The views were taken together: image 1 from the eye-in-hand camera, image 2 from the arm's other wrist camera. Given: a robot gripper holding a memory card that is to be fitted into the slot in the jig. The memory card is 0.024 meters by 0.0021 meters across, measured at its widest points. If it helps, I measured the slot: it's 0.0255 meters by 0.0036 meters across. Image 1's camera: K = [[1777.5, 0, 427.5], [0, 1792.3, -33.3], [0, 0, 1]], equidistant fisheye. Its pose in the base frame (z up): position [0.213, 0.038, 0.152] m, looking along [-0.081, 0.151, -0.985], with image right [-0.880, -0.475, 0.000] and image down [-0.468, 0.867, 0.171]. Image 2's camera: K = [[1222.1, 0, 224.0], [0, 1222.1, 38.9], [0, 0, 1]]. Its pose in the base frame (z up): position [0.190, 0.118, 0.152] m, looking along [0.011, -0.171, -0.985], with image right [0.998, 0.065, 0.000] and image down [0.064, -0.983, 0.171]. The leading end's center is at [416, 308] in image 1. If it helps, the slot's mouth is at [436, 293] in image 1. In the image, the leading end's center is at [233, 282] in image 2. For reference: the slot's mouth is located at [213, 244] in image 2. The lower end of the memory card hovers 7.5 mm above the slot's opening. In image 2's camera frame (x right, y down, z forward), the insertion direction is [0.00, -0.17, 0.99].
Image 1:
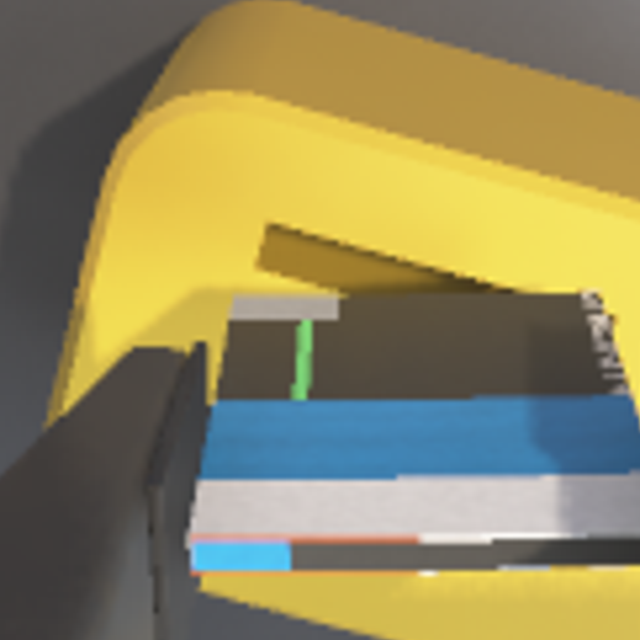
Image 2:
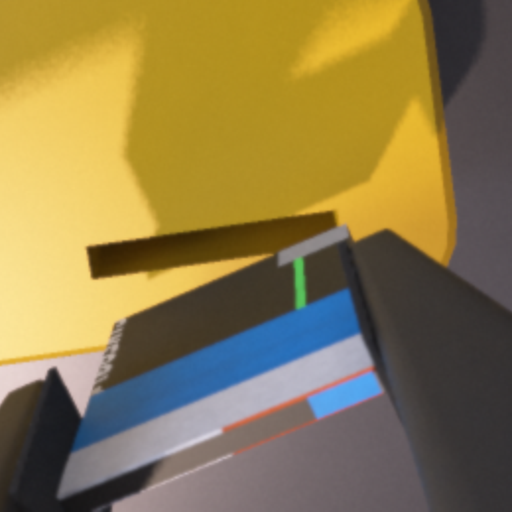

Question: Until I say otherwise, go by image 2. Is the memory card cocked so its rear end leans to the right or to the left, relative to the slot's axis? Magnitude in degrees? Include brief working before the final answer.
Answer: Leading end at [233, 282]
30 mm back along its center line: [219, 432]
If it were straight, that would be at [237, 438]
The difference has a component of 17.3 px to the left
At about 14.22 px/mm, that's 17.3 / 14.22 = 1.2 mm
Its rear end leans asin(1.2 / 30) = 2° that way, so its leading end points to the right
Answer: left, 2 degrees
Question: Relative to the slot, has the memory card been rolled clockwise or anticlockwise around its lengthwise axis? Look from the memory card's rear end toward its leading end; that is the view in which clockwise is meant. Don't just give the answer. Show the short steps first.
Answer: Across its leading end, its midline runs from [119, 330] to [350, 232]
Matched to the slot, that would run from [109, 298] to [360, 265]
So it's rolled about 16° anticlockwise
Answer: anticlockwise
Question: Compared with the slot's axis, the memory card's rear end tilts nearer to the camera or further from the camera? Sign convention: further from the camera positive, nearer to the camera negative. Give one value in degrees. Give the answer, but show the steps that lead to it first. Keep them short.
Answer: If it were straight, the memory card would be seen about 21° from end-on
It's seen about 20° from end-on
Its rear end leans 21 - 20 = 1° nearer to the camera, so its leading end points further from the camera
Answer: -1
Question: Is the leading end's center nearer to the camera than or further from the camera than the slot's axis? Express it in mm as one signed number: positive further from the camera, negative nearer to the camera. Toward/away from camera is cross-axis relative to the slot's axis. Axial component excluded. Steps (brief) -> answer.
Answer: Image 2: leading end at [233, 282], slot at [213, 244]
Image 1: leading end at [416, 308], slot at [436, 293]
Let g be the gap along the axis, d the offset away from image 2's camera, and s the offset to the right in image 2
s ≈ 2.0 mm
In image 2 it looks 3.4 mm out along the axis: 0.33 g + 0.94 d - 0.02 s = 3.4
In image 1 it looks 0.9 mm out along the axis: 0.35 g - 0.85 d - 0.4 s = 0.9
Solving: g = 7.4 mm, d = 1.1 mm
Answer: 1.1
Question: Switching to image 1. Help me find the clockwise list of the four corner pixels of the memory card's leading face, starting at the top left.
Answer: [233, 294], [598, 290], [597, 319], [234, 323]
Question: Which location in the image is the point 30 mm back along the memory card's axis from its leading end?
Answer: [431, 535]
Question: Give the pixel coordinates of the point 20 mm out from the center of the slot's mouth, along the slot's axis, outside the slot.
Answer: [438, 410]
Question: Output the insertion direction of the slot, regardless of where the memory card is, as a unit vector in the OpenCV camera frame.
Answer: [0.00, -0.17, 0.99]
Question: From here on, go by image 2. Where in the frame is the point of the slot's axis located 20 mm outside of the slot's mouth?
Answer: [211, 324]
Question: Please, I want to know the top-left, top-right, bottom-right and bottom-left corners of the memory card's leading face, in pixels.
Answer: [115, 321], [346, 222], [355, 242], [124, 340]
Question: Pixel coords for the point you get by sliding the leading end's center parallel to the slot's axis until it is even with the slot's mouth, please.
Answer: [233, 254]
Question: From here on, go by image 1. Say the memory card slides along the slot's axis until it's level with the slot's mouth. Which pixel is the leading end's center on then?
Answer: [417, 269]
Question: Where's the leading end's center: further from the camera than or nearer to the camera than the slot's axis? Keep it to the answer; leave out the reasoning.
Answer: nearer
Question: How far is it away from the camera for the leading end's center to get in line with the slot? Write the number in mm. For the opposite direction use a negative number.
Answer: 1.8
